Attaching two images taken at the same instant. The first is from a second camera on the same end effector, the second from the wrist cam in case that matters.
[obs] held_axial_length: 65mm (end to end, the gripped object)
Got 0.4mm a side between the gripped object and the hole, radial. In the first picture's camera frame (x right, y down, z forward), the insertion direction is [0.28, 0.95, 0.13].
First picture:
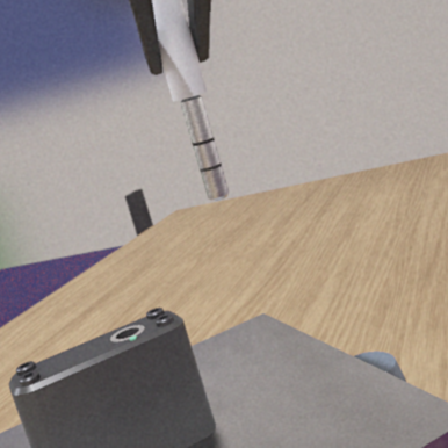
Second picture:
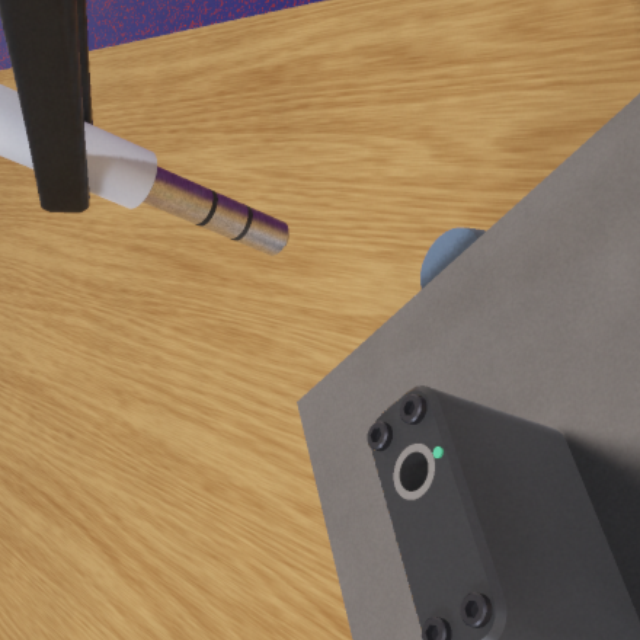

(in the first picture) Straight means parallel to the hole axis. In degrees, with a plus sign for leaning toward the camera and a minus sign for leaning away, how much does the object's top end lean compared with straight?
+3°

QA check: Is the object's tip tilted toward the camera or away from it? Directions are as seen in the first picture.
The tip is tilted 3° away from the camera.

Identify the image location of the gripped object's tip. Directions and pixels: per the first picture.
(219, 198)

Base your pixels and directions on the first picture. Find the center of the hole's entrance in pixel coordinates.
(127, 333)

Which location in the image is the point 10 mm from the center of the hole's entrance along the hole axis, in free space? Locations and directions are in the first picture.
(116, 300)

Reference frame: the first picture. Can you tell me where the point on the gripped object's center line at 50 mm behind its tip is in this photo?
(169, 24)

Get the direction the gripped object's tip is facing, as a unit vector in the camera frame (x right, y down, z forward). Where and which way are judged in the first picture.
[0.27, 0.95, 0.17]

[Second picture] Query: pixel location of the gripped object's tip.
(280, 240)

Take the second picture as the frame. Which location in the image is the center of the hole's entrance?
(413, 471)

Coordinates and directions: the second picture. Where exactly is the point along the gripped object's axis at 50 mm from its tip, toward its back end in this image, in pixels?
(32, 133)

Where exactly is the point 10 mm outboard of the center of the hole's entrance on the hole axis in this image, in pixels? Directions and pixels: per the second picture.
(370, 459)

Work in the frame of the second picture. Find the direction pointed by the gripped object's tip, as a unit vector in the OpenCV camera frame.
[0.82, 0.27, 0.50]

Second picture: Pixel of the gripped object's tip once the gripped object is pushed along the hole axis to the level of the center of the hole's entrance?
(404, 287)

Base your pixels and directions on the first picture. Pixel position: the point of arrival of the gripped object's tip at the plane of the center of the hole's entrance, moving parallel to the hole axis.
(248, 294)

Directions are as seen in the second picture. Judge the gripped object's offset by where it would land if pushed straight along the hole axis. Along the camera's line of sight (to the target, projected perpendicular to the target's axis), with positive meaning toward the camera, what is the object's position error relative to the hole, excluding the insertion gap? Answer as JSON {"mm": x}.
{"mm": -19}

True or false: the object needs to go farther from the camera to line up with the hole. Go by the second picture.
False

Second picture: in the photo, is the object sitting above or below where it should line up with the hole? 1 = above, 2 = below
1

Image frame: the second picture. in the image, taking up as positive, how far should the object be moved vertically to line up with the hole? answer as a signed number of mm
-31 mm
